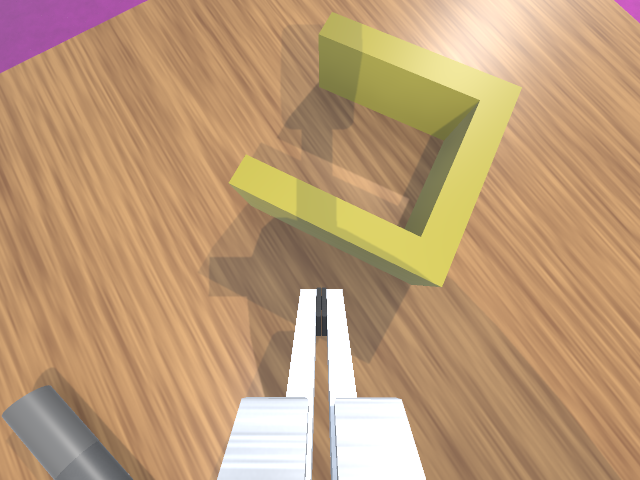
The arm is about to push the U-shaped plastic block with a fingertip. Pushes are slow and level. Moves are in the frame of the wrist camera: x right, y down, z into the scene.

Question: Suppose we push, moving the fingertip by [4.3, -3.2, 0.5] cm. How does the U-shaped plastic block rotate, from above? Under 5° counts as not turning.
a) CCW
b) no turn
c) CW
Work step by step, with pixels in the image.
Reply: The push goes from [321, 297] to [402, 234].
In the image, it goes mostly right.
The center of mass is at [392, 161].
The push's line passes below the center of mass.
Pushing right, below the center of mass, turns it counterclockwise.
Answer: a
